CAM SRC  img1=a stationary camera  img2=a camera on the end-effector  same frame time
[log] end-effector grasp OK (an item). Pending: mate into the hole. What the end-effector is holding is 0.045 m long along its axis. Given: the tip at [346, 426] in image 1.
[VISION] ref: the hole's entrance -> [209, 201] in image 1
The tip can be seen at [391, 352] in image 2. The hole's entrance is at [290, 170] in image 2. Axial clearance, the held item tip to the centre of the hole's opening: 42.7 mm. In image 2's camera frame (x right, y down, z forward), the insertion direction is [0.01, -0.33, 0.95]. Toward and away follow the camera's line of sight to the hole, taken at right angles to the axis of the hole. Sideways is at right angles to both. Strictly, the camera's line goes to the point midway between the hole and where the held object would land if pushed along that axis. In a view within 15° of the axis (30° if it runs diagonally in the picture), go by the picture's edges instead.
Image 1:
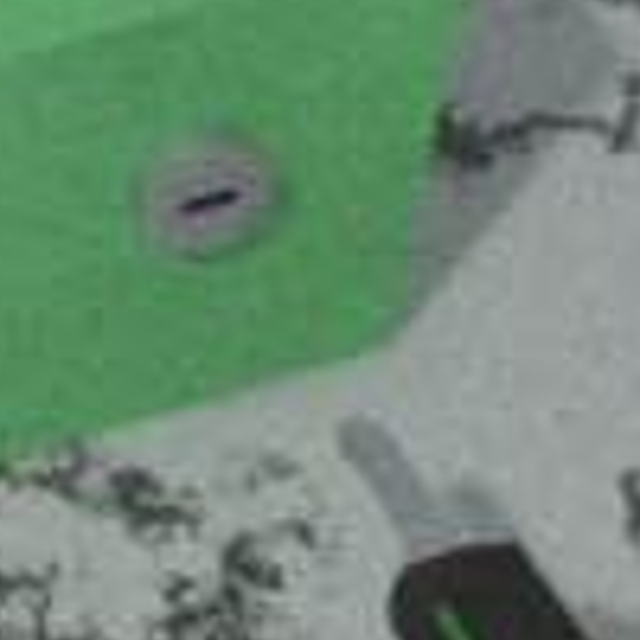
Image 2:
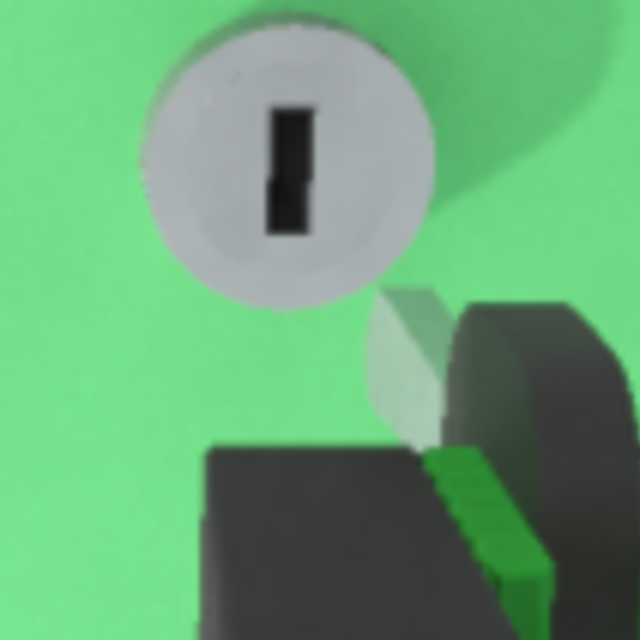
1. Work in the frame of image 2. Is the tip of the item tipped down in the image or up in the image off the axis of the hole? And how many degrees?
down, 1°
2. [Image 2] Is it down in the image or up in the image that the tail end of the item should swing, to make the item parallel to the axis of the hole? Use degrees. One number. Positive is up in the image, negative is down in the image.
-1
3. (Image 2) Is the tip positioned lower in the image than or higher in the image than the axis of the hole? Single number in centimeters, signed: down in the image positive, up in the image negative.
0.0
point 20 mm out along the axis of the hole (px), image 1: [273, 303]
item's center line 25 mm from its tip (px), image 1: [437, 563]
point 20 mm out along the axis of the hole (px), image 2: [327, 242]
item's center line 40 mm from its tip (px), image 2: [554, 621]
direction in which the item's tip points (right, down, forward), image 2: [0.00, -0.30, 0.95]
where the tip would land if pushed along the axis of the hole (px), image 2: [298, 173]
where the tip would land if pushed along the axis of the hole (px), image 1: [207, 205]
